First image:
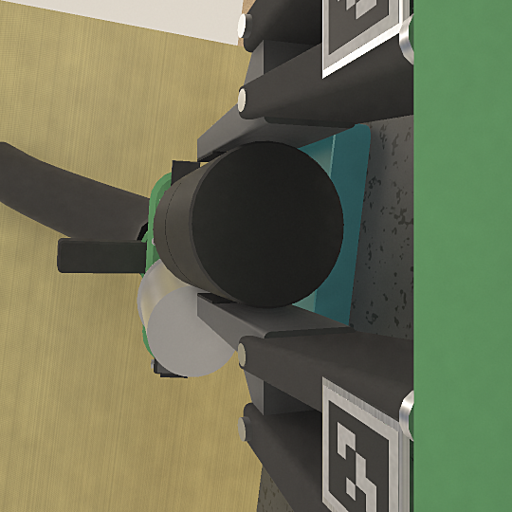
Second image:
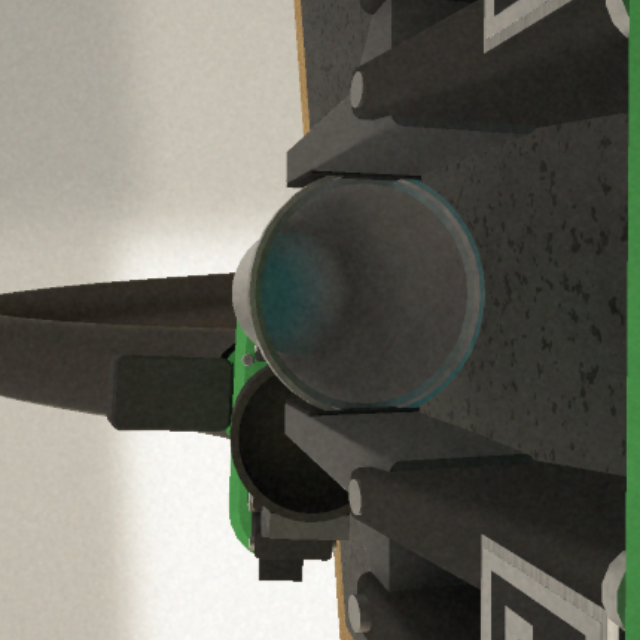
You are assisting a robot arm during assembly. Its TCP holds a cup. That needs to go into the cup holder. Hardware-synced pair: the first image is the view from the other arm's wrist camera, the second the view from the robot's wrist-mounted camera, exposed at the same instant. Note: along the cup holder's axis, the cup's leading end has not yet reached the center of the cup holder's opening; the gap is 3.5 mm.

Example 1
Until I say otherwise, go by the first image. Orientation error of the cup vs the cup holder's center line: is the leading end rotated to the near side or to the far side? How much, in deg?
9° to the near side
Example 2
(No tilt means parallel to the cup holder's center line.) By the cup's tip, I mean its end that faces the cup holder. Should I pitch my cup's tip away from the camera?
Yes.
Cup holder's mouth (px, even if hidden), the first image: x=211, y=229
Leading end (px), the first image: x=193, y=331
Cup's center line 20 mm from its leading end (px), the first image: x=190, y=316
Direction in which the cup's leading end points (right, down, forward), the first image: [0.07, 0.07, -1.00]
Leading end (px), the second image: x=296, y=293
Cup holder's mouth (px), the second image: x=312, y=438
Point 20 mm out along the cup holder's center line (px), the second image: x=322, y=446
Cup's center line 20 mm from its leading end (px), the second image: x=321, y=293
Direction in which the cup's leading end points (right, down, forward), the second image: [-0.25, -0.01, 0.97]
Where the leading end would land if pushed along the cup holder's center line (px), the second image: x=295, y=294
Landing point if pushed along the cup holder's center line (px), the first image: x=196, y=333
